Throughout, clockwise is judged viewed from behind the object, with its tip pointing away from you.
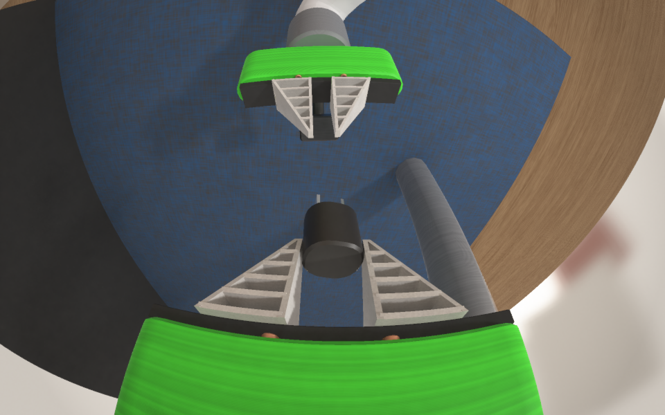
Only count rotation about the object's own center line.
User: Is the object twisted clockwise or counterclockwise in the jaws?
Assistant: clockwise
